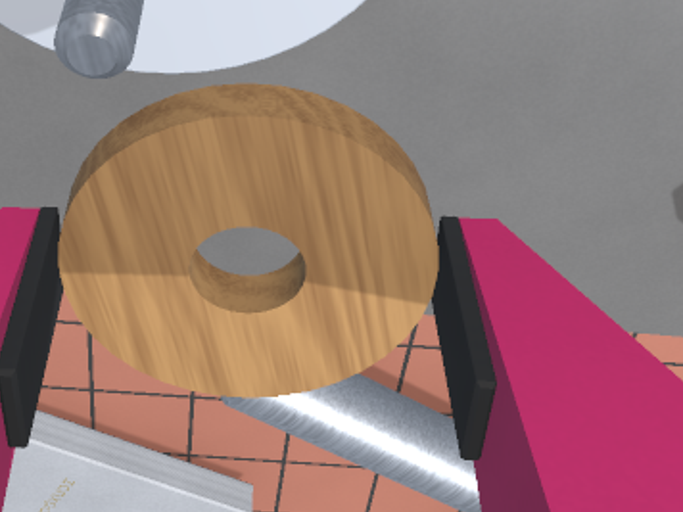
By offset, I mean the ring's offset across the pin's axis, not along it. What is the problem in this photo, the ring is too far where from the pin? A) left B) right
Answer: B
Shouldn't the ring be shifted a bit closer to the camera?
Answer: Yes
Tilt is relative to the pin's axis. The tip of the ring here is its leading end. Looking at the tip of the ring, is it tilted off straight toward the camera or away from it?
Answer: Away
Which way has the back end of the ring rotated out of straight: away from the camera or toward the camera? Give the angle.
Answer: Toward the camera, 4°
